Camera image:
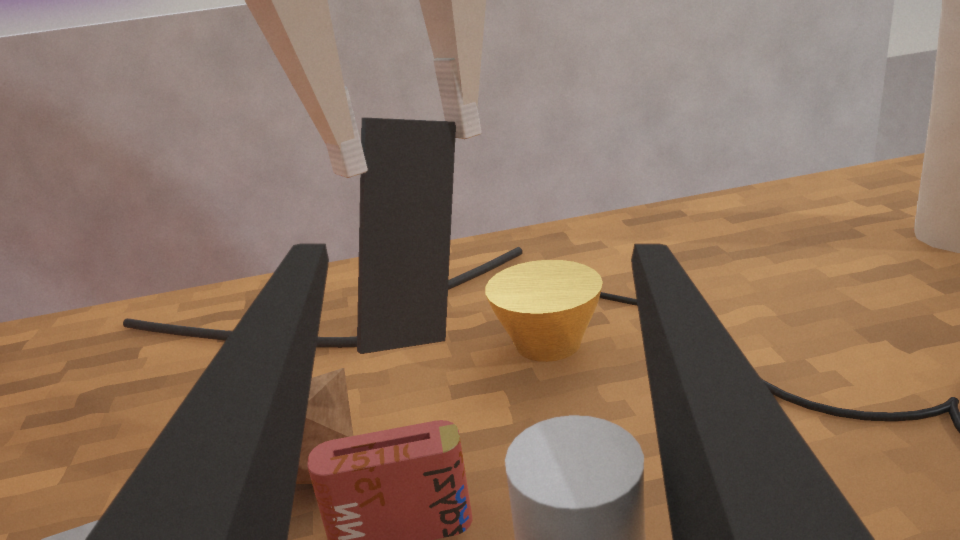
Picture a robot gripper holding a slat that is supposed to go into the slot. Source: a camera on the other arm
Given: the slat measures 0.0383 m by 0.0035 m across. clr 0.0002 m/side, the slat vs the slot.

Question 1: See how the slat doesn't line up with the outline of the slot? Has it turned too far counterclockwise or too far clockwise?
counterclockwise
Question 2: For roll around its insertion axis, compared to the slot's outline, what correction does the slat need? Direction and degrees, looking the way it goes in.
Clockwise 26°
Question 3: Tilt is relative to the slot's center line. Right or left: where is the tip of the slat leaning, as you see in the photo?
left
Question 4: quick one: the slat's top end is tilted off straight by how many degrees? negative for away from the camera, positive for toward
-10°
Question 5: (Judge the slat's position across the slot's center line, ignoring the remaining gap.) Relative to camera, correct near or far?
Near
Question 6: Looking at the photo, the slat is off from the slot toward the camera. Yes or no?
No
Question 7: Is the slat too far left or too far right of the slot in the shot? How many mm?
Right, 16 mm
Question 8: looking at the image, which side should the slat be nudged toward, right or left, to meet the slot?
left
